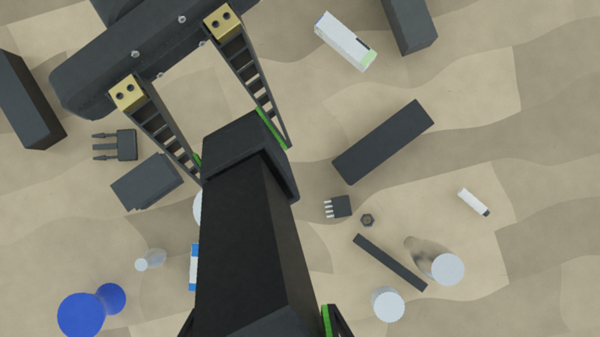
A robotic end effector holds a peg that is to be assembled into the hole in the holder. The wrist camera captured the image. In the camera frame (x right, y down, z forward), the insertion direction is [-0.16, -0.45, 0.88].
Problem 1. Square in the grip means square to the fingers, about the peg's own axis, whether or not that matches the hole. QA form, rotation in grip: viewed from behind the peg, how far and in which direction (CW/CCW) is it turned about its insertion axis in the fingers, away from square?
29° CCW
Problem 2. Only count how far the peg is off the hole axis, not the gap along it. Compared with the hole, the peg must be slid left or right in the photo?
Right
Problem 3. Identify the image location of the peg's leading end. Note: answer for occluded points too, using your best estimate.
[246, 192]
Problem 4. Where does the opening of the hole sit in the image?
[251, 189]
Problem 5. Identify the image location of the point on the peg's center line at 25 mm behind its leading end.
[250, 219]
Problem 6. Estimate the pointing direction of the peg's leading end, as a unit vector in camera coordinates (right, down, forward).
[-0.16, -0.45, 0.88]
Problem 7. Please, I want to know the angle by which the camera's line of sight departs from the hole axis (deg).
29
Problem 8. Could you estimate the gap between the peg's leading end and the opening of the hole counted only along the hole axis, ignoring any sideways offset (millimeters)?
3.0
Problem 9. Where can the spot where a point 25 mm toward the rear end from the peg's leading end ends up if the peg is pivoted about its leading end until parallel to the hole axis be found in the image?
[250, 219]
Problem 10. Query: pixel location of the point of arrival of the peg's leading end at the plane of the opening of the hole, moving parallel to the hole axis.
[246, 189]
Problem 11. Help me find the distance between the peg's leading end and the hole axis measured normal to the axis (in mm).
2.5
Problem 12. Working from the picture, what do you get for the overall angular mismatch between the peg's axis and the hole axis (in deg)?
0
